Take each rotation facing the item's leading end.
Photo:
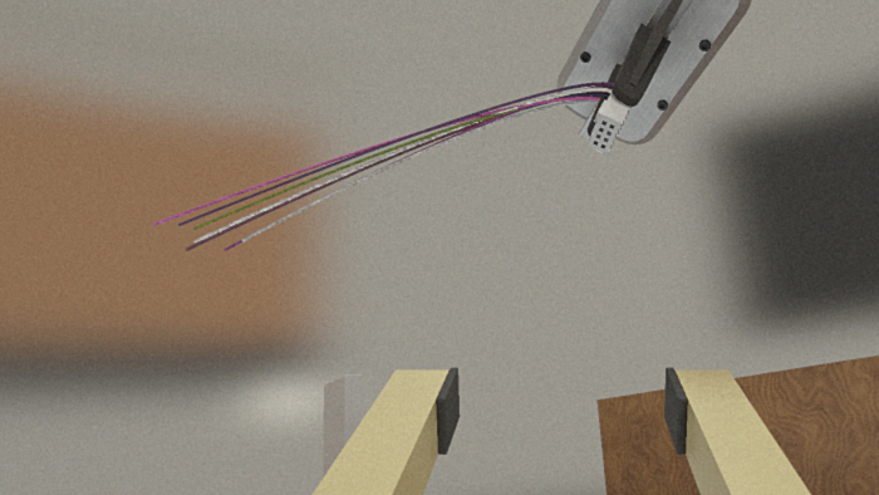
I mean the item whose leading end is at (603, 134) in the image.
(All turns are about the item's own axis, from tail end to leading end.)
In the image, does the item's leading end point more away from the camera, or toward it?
toward
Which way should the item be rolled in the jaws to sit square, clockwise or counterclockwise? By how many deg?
clockwise, 9 degrees
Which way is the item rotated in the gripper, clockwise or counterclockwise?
counterclockwise
